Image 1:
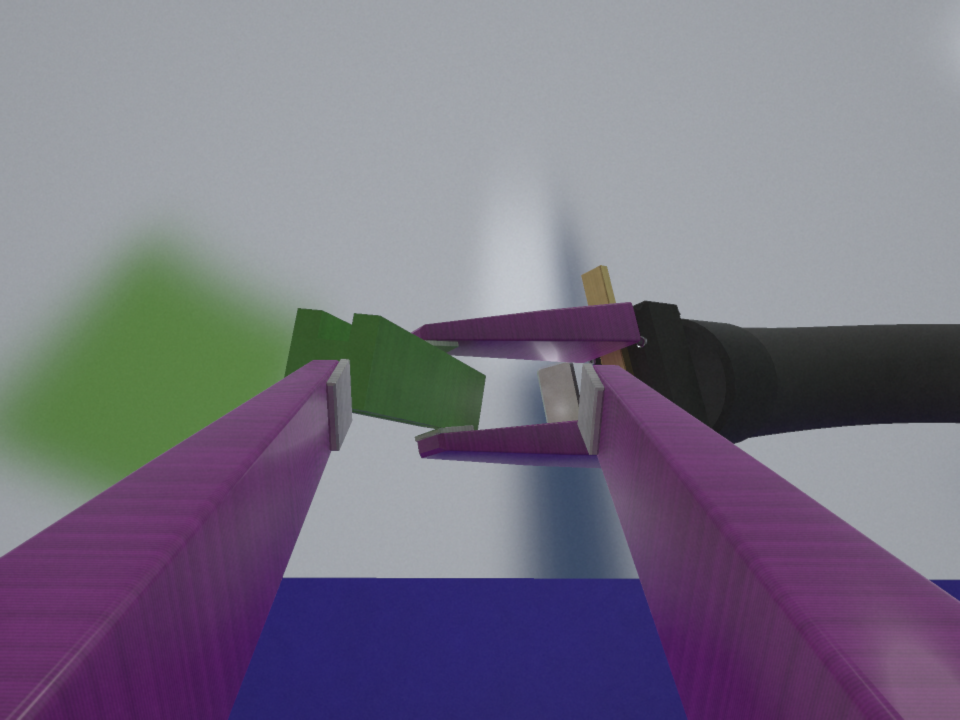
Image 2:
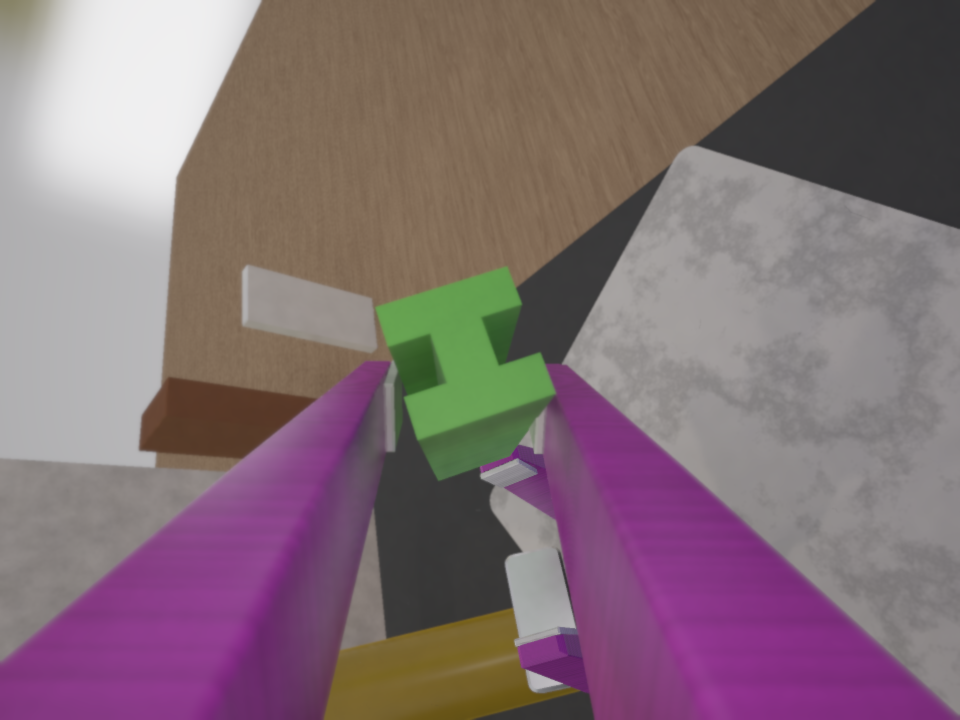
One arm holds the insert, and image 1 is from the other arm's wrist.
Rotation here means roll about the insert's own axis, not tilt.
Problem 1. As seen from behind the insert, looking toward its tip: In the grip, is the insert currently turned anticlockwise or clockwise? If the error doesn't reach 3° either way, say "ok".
Anticlockwise
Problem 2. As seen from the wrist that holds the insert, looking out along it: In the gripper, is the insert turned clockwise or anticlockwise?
Anticlockwise
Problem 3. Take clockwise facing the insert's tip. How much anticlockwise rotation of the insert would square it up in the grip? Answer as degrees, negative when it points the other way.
20
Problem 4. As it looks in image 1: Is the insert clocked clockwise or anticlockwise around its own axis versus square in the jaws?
Clockwise
